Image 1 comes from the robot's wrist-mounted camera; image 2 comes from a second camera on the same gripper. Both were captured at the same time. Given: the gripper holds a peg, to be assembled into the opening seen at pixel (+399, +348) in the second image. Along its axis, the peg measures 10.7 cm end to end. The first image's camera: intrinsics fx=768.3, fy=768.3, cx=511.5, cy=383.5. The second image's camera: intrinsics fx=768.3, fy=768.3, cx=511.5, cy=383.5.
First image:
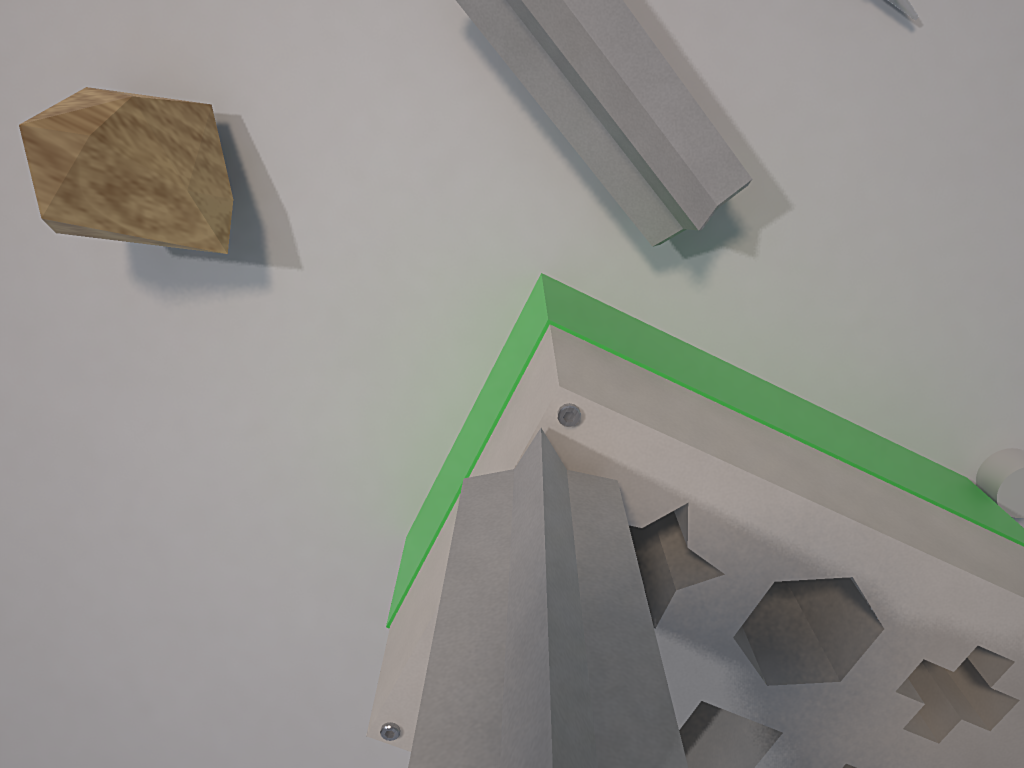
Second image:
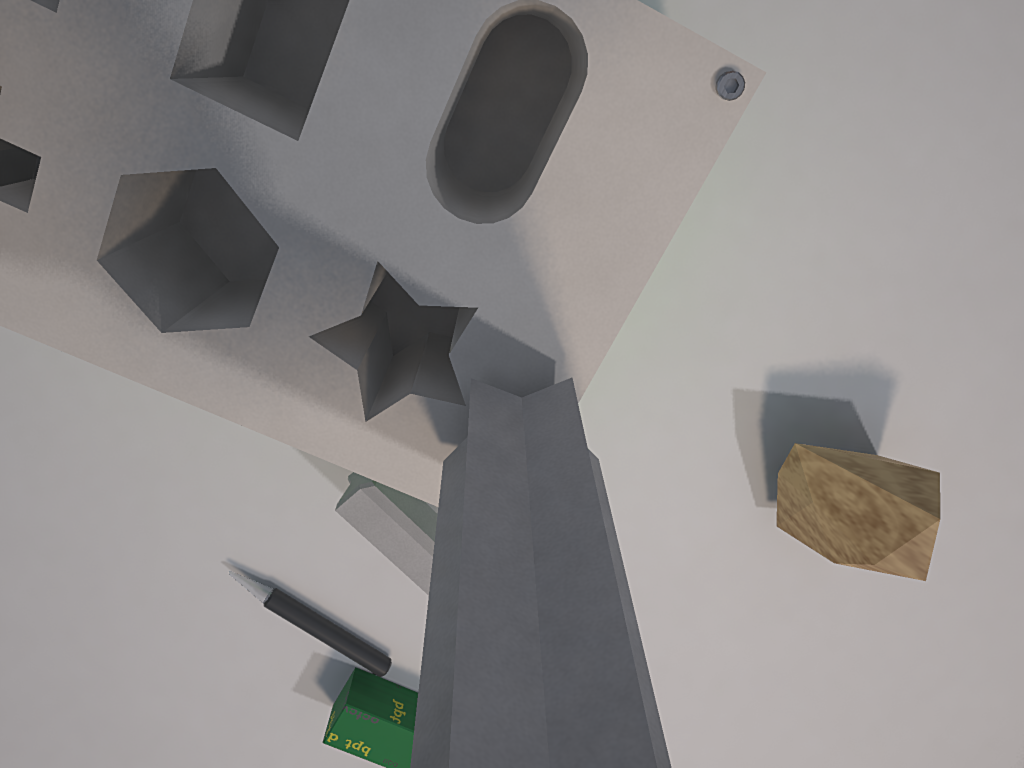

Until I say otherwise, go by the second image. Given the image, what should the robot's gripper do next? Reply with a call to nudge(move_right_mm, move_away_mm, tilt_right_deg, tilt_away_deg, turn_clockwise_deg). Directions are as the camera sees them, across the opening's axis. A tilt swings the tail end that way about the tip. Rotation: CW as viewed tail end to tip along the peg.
nudge(-32.0, -16.4, -2, -3, 26)
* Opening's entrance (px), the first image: [646, 565]
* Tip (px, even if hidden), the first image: [539, 499]
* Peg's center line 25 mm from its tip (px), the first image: [541, 551]
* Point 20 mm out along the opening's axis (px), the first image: [660, 614]
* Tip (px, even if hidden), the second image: [521, 435]
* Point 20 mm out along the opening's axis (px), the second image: [386, 380]
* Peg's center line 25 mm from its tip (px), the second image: [525, 494]
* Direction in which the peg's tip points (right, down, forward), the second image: [-0.02, -0.44, 0.90]
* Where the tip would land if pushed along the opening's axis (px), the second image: [521, 431]
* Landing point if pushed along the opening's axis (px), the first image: [539, 494]

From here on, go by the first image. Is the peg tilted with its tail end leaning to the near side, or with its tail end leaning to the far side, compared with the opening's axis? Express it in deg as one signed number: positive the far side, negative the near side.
-3.9

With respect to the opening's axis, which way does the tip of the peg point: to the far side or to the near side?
Far side
